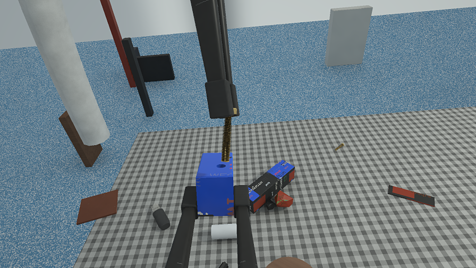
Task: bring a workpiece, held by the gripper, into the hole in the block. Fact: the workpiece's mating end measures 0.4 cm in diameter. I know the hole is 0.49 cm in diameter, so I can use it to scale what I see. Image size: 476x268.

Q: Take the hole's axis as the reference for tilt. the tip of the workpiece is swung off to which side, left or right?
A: left
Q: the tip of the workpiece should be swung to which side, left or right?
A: right
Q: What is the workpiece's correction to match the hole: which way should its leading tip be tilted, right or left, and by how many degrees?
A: Right, 6 degrees
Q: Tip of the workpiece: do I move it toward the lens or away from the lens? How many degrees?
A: Away from the lens, 11°
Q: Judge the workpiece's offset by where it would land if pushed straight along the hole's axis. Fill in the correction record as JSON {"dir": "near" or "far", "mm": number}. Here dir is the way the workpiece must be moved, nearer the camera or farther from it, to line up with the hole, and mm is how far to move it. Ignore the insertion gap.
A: {"dir": "far", "mm": 12.9}
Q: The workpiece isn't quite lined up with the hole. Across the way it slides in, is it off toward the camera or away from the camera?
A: toward
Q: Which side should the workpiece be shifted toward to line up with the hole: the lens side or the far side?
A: the far side
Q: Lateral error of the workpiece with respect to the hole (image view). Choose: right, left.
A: Right
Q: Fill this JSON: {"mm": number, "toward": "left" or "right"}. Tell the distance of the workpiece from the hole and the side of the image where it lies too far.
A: {"mm": 2.1, "toward": "right"}
